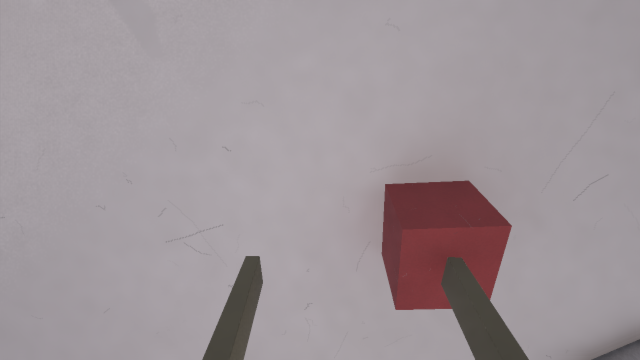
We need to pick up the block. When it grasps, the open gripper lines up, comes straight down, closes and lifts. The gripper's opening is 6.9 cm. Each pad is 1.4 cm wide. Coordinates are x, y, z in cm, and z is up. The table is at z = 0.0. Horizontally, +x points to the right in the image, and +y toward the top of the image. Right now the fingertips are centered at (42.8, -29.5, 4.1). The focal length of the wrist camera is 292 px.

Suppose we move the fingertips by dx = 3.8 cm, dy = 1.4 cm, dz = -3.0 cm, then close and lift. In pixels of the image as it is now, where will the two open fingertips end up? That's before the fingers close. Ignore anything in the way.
(355, 199) and (511, 199)

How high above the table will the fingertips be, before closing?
1.1 cm

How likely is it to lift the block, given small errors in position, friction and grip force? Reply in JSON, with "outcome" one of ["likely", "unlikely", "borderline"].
{"outcome": "likely"}

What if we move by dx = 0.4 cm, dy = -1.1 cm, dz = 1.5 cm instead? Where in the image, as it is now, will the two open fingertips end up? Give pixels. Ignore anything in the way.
(266, 323) and (464, 326)

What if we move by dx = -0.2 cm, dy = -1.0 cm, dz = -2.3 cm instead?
(268, 249) and (417, 250)

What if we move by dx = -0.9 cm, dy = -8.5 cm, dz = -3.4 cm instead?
(271, 332) and (383, 334)

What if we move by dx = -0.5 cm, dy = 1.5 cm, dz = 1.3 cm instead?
(234, 263) and (453, 265)
